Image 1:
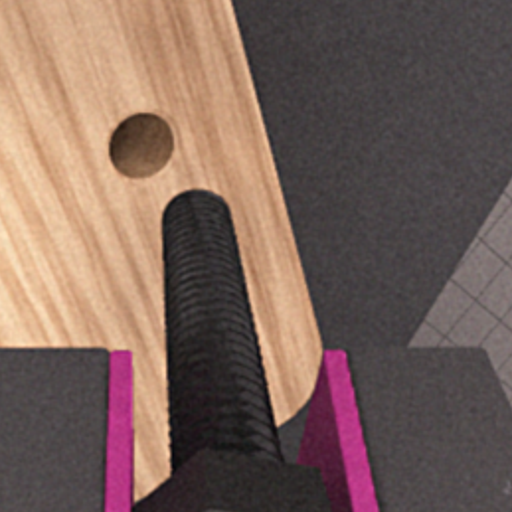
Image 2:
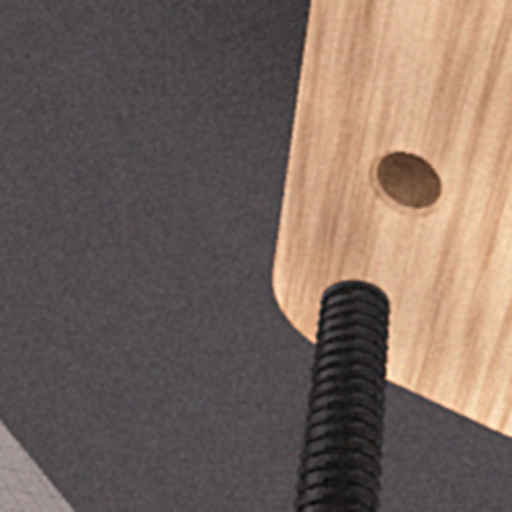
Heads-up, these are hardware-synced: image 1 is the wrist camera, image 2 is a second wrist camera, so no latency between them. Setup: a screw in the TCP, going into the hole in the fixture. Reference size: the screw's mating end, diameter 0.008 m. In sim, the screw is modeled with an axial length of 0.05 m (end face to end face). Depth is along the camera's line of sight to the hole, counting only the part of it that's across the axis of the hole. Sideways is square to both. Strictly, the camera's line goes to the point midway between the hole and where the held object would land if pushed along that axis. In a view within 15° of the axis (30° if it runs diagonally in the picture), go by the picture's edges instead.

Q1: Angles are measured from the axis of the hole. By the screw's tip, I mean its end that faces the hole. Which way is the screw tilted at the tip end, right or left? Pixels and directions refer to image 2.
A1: Left
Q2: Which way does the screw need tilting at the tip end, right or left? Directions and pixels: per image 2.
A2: Right
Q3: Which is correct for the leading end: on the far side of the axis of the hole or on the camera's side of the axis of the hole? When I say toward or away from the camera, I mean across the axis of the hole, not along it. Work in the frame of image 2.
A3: Camera's side
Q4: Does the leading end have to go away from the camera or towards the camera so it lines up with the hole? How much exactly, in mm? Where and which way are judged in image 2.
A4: 1.3 mm away
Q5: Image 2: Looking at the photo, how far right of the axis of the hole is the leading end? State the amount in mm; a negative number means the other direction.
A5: 1.6
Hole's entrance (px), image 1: (143, 148)
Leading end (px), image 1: (196, 219)
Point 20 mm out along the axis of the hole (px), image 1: (203, 201)
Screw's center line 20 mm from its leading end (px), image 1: (208, 320)
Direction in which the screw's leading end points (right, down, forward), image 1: [0.00, -0.44, 0.90]
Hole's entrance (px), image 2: (406, 184)
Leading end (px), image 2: (355, 300)
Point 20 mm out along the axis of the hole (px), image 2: (344, 290)
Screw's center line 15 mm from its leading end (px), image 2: (343, 429)
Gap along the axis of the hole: 21.4 mm
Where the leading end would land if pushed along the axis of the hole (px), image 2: (420, 184)
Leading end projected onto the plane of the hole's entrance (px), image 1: (133, 160)
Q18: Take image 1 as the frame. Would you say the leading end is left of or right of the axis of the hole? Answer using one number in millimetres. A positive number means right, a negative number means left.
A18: -1.4
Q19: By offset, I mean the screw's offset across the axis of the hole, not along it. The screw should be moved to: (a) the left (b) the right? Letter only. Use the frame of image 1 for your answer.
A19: b
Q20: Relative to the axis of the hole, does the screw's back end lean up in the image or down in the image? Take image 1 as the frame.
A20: Down
